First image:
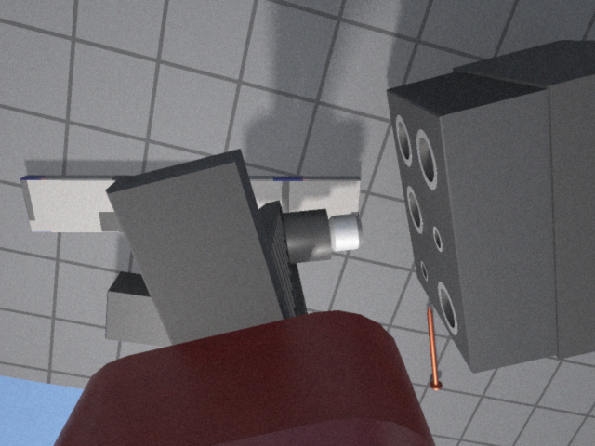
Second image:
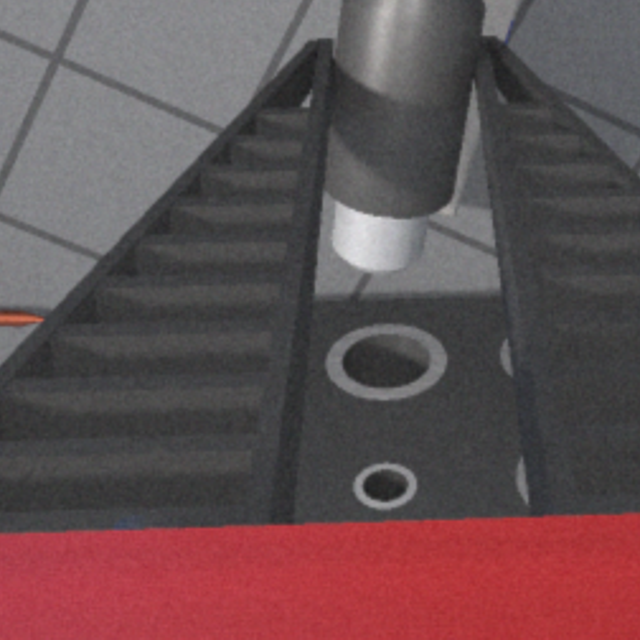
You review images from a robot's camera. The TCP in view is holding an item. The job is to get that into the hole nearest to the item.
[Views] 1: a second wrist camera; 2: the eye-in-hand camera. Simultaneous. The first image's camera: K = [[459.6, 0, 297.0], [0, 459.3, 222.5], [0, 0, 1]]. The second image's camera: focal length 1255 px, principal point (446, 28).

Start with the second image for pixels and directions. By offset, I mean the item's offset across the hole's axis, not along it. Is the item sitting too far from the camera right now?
No

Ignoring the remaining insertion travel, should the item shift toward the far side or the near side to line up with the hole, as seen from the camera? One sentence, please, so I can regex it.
It should shift toward the far side.

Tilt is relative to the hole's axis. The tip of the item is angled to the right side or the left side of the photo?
It is angled to the left side.

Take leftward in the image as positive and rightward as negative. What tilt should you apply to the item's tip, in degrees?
-9°

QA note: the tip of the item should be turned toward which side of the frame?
Right

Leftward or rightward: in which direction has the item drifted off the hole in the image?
Leftward

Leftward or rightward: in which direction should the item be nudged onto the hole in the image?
Rightward
